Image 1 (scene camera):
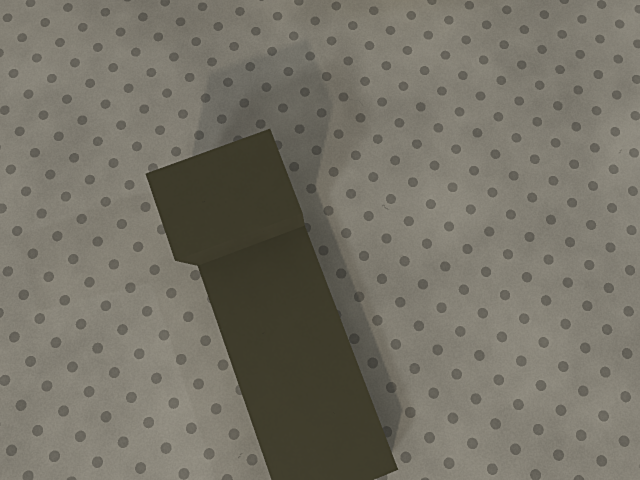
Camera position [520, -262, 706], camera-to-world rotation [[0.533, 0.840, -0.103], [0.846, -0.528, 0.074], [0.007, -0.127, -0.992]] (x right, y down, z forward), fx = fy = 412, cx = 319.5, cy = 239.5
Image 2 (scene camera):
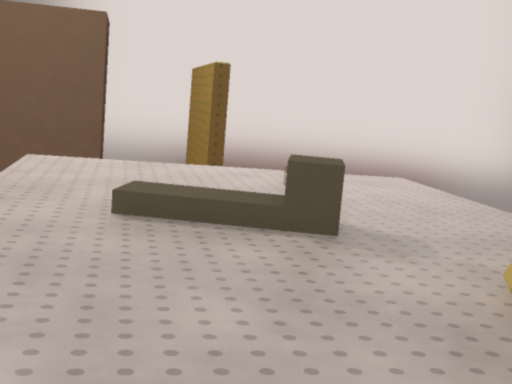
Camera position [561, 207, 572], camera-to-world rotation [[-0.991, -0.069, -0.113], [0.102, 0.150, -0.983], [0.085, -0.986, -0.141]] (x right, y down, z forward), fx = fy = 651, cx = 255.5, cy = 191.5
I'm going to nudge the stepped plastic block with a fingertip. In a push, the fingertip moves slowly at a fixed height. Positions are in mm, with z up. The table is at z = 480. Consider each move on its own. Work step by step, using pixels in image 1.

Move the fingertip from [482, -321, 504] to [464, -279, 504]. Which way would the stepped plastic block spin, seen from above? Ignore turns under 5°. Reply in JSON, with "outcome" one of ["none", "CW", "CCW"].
Center of mass: [267, 287]
Path: [171, 290] to [228, 215]
Looking along the push, its line passes 36 mm left of the center of mass.
Pushing on the left turns it clockwise.
Answer: {"outcome": "CW"}

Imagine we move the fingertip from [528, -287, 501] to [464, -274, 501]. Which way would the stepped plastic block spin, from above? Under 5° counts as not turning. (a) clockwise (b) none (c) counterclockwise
Center of mass: [267, 287]
Path: [282, 334] to [237, 211]
The line of the push goes through the center of mass.
That leaves almost no lever to turn it.
Answer: b
